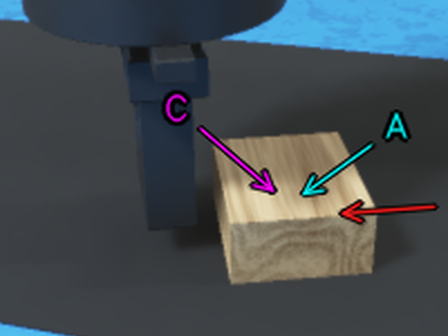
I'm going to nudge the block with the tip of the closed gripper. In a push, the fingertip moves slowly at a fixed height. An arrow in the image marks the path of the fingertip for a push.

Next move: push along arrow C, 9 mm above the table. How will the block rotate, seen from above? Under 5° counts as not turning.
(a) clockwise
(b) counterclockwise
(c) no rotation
c
